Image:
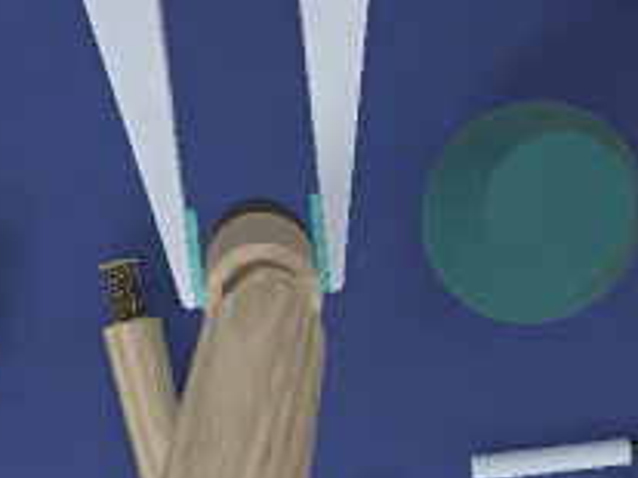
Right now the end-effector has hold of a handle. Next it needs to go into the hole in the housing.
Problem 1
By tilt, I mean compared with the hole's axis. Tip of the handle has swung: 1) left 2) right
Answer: 2
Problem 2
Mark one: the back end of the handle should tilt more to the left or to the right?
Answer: right
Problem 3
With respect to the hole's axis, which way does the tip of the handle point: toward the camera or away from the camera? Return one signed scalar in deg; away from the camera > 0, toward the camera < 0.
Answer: 0.9
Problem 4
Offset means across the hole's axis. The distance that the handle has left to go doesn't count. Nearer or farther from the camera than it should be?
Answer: nearer
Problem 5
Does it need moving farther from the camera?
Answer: Yes.
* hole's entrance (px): (262, 301)
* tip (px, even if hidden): (271, 304)
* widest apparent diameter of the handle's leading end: 72 px
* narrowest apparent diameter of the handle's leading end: 69 px
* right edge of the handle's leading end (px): (306, 302)
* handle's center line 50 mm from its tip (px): (251, 398)
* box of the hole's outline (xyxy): [220, 260, 304, 341]
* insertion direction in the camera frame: [-0.01, -0.47, 0.88]
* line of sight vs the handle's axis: 18.3°
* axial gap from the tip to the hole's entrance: 1.0 cm
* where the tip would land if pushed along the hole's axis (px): (269, 289)
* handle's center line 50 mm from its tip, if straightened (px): (279, 401)
